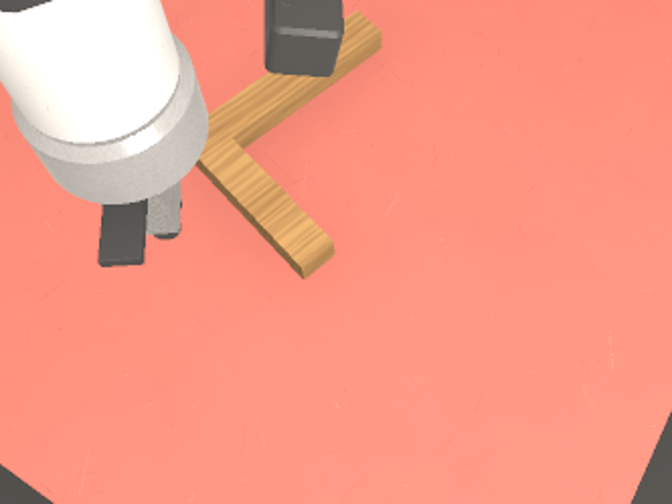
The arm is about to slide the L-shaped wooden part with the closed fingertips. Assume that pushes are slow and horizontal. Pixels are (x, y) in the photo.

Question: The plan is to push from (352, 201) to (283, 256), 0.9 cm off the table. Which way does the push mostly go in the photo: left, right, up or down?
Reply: left

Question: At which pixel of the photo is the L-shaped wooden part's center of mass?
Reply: (278, 133)

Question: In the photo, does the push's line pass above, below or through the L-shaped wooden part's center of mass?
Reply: Below it

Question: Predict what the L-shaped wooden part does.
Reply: It slides, and turns clockwise by about 20° (seen from above).
